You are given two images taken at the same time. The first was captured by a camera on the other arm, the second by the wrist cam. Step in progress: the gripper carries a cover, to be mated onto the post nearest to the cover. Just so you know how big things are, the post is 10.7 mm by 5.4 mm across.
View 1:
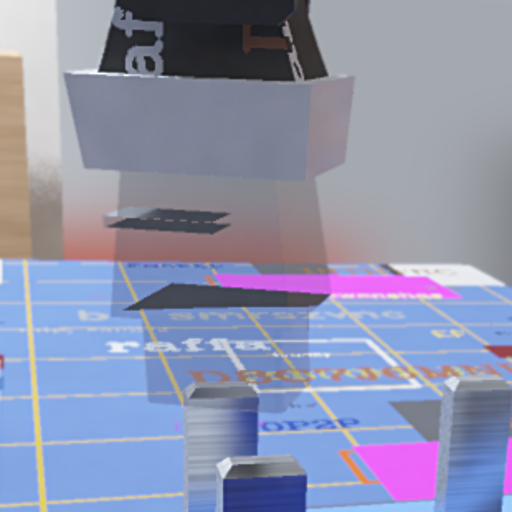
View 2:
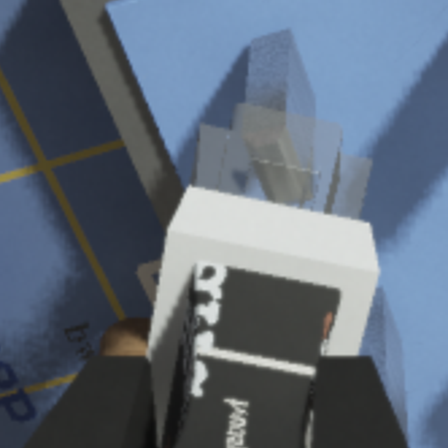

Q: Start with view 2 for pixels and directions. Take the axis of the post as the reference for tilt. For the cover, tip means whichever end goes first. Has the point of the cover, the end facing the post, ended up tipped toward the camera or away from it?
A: Away from it

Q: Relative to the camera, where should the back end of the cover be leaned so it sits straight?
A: Away from the camera

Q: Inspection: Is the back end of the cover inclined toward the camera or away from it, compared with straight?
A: The back end is inclined 3° toward the camera.

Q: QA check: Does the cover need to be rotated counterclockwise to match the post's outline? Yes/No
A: Yes

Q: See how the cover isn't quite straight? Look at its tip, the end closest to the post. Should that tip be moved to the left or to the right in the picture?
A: Left

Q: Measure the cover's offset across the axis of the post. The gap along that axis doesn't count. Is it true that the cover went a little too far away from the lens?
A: No

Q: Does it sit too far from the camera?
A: No.

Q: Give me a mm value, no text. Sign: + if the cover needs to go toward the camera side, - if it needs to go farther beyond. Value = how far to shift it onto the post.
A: -4.0
